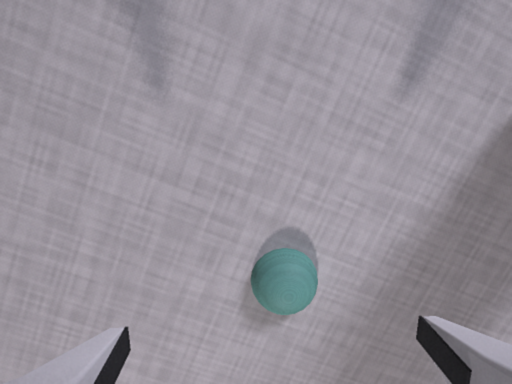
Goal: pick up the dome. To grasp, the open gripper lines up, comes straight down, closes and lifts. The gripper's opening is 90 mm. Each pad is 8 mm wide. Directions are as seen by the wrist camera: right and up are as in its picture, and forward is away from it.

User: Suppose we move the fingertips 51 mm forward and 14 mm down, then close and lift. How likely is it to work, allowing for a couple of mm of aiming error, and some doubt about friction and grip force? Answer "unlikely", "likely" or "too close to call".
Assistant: unlikely
